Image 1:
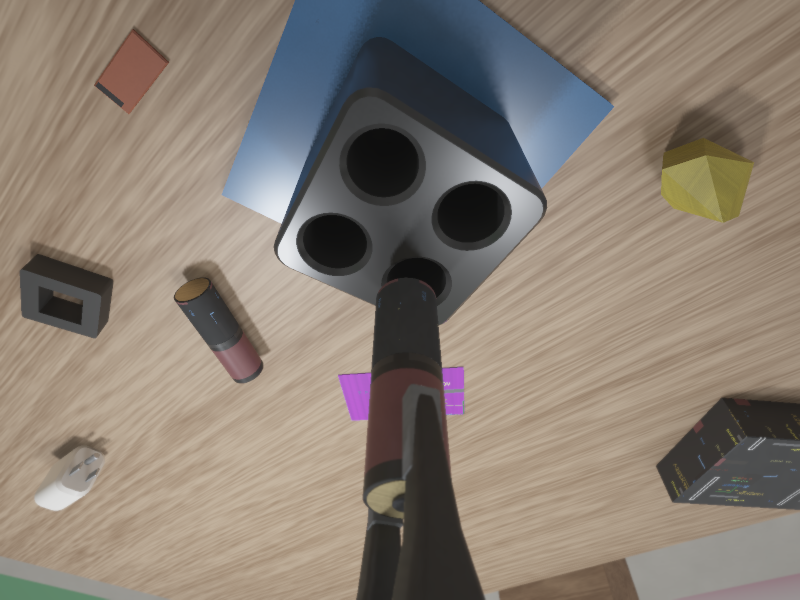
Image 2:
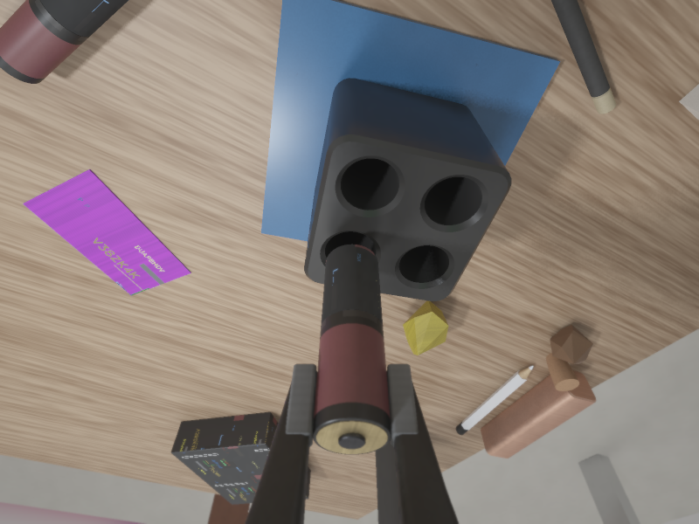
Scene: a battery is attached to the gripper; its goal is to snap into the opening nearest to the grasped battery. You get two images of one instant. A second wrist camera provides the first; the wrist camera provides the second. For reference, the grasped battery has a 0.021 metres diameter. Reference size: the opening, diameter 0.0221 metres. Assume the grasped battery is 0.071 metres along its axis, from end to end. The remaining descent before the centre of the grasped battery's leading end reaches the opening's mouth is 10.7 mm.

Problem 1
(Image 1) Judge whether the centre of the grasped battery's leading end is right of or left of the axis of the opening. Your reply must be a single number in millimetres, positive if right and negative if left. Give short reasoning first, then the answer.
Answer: Tip at (406, 300), opening at (416, 285)
Gap along the axis ≈ 10.7 mm
Pushed straight in, it lands at (406, 281)
Its miss has a component of 10.5 px left
Scale that way ≈ 2.72 px/mm
Offset = 10.5 / 2.72 = 3.9 mm
Answer: -3.9

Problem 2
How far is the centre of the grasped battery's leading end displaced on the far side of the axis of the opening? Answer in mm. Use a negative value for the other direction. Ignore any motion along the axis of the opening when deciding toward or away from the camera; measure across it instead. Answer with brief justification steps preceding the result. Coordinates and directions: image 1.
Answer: Image 1: tip at (406, 300), opening at (416, 285)
Image 2: tip at (351, 264), opening at (350, 255)
Let g be the gap along the axis, d the offset away from image 1's camera, and s the offset to the right in image 1
s ≈ -3.8 mm
In image 1 it looks 5.2 mm out along the axis: 0.63 g + 0.77 d + 0.01 s = 5.2
In image 2 it looks 0.6 mm across the axis (right is positive): -0.94 d + 0.35 s = 0.6
Solving: g = 10.8 mm, d = -2.1 mm
Answer: -2.1
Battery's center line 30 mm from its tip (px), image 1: (406, 367)
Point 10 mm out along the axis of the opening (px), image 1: (417, 303)
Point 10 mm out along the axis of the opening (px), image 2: (350, 270)
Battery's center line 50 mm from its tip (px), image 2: (351, 373)
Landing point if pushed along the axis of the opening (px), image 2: (351, 247)
